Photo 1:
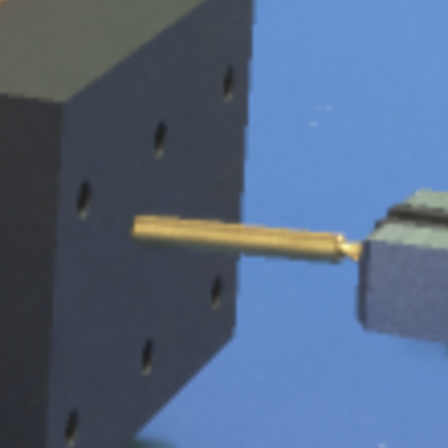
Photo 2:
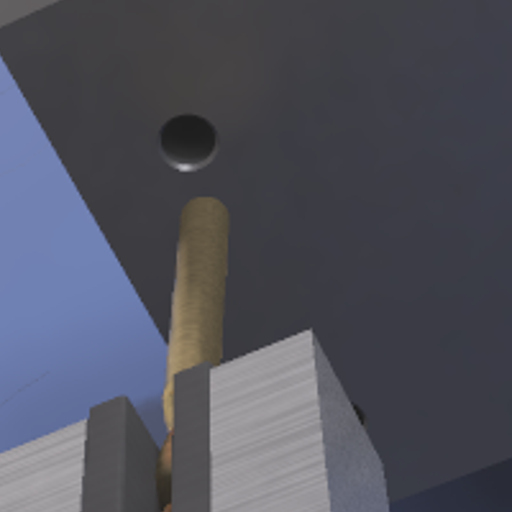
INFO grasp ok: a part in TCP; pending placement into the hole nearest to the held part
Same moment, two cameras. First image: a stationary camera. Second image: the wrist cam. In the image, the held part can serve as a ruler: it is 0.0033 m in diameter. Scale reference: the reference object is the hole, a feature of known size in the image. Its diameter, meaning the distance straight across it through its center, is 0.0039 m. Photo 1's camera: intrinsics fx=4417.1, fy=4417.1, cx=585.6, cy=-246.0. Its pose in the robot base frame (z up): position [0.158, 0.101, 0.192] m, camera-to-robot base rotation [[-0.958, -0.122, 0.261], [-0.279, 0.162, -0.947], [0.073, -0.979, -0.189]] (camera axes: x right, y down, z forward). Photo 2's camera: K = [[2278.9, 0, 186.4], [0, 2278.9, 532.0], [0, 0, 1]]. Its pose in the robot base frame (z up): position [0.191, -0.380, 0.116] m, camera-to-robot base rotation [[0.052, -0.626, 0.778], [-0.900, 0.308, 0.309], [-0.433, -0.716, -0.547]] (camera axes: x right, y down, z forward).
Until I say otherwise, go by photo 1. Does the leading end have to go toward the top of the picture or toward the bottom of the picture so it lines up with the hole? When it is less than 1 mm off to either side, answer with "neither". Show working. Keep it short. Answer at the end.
Leading end at (135, 230), hole at (84, 199)
Gap along the axis ≈ 6.1 mm
Pushed straight in, it lands at (83, 222)
Its miss has a component of 23.3 px toward the bottom of the picture
Scale that way ≈ 9.07 px/mm
Offset = 23.3 / 9.07 = 2.6 mm
So: Up
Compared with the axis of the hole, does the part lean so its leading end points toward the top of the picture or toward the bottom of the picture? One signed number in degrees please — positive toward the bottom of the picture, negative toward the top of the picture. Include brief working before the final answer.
Leading end at (135, 230)
20 mm back along its center line: (307, 246)
If it were straight, that would be at (308, 254)
The difference has a component of 8.0 px toward the top of the picture
At about 9.17 px/mm, that's 8.0 / 9.17 = 0.9 mm
Its back end leans asin(0.9 / 20) = 3° that way, so its leading end points toward the bottom of the picture
So: 3
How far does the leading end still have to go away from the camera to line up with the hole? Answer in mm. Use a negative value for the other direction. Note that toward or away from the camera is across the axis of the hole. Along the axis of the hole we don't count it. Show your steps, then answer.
Photo 1: leading end at (135, 230), hole at (84, 199)
Photo 2: leading end at (205, 216), hole at (188, 142)
Let g be the gap along the axis, d the offset away from photo 1's camera, and s the offset downward in photo 1
s ≈ 2.6 mm
In photo 1 it looks 6.1 mm out along the axis: 0.95 g + 0.3 d = 6.1
In photo 2 it looks 1.2 mm across the axis (right is positive): 0.99 d + 0.13 s = 1.2
Solving: g = 6.1 mm, d = 0.9 mm
So: -0.9
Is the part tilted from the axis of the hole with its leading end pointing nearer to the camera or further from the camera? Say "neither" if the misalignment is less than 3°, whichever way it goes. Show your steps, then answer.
If it were straight, the part would be seen about 73° from end-on
It's seen about 71° from end-on
Its back end leans 73 - 71 = 2° nearer to the camera, so its leading end points further from the camera
So: neither
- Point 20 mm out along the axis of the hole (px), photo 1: (256, 223)
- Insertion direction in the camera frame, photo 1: [-0.97, -0.11, 0.21]
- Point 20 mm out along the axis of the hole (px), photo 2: (188, 291)
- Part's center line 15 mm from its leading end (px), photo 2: (196, 325)
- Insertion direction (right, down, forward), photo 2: [0.00, -0.61, 0.79]
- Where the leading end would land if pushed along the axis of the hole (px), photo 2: (204, 173)
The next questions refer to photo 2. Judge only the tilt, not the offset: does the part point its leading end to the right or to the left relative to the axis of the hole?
Right
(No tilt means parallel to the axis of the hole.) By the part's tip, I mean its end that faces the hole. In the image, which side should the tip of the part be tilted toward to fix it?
Left
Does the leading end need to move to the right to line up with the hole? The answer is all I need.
No
